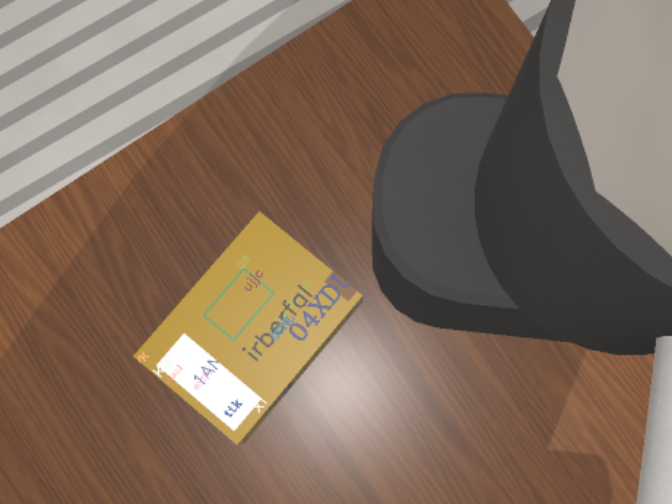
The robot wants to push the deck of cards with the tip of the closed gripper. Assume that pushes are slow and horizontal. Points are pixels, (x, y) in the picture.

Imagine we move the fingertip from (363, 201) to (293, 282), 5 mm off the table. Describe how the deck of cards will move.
It slides along with almost no turn.
